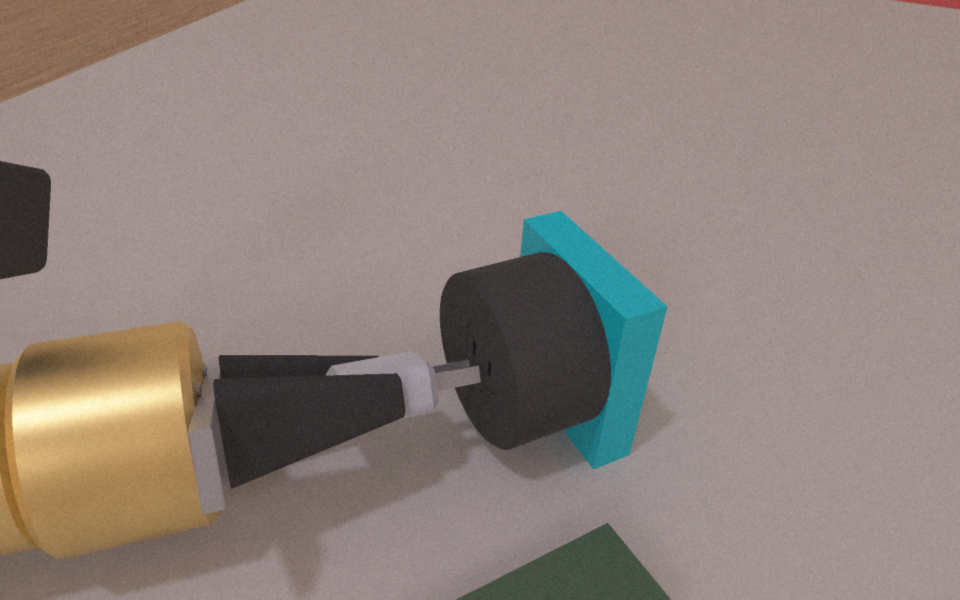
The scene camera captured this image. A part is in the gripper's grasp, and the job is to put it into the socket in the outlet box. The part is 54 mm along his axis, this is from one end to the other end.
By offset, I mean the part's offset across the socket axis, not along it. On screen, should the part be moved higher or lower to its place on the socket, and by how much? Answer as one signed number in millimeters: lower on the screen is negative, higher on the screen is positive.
+3 mm

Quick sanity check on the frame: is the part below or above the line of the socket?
Below

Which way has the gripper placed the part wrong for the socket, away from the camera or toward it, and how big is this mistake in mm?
Away from the camera, 4 mm.

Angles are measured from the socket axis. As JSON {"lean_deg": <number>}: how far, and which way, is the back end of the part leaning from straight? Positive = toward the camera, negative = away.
{"lean_deg": -5.1}

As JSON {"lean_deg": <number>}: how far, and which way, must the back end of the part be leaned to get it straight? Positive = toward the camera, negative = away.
{"lean_deg": 5.1}

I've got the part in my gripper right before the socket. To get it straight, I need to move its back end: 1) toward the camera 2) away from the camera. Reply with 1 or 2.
1

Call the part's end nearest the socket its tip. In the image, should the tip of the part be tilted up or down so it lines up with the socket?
up

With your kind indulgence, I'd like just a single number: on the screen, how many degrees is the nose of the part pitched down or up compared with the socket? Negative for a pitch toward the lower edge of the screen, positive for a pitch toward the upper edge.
-6.0°
